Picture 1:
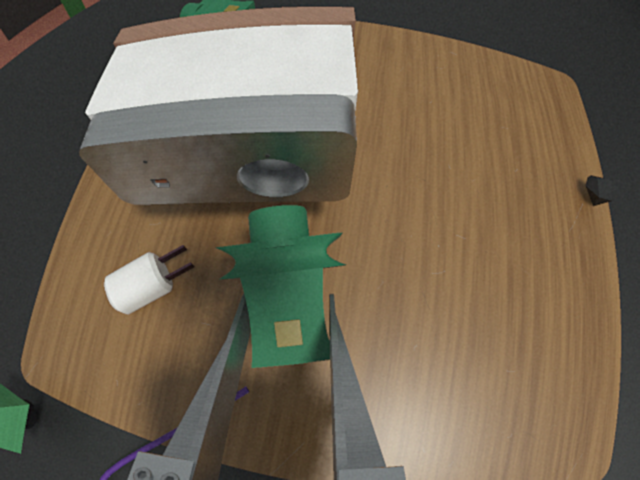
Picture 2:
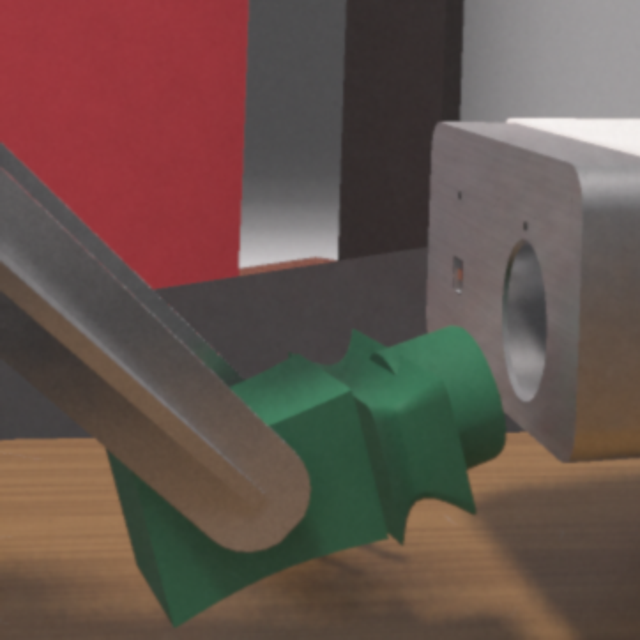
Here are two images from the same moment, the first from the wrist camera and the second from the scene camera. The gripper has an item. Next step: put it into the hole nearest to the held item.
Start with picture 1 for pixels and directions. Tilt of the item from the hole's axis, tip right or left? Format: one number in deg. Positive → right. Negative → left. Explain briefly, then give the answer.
Tip at (277, 211)
50 mm back along its center line: (289, 316)
If it were straight, that would be at (272, 316)
The difference has a component of 17.5 px right
At about 2.22 px/mm, that's 17.5 / 2.22 = 7.9 mm
Its rear end leans asin(7.9 / 50) = 9° that way, so its tip points left
So: -9
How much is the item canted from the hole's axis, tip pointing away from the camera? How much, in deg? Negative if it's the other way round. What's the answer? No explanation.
-15
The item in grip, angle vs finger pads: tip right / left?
Left
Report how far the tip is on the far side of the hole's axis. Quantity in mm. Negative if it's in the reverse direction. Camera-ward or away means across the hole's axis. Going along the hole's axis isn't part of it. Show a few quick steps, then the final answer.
Picture 1: tip at (277, 211), hole at (272, 179)
Picture 2: tip at (477, 389), hole at (523, 319)
Let g be the gap along the axis, d the offset away from picture 1's camera, and s the offset to the right in picture 1
s ≈ 3.0 mm
In picture 1 it looks 15.1 mm out along the axis: 0.86 g + 0.51 d - 0.01 s = 15.1
In picture 2 it looks 13.6 mm across the axis (down is positive): 0.94 d + 0.33 s = 13.6
Solving: g = 9.6 mm, d = 13.4 mm
So: 13.4
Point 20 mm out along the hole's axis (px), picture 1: (270, 219)
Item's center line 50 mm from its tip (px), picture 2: (237, 481)
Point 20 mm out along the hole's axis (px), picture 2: (427, 323)
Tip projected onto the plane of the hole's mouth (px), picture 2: (522, 387)
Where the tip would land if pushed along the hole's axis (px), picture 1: (278, 194)
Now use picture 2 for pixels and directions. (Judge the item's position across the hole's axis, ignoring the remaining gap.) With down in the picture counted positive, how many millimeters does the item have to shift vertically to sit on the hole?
-13.6 mm
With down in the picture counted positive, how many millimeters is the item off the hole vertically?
13.6 mm
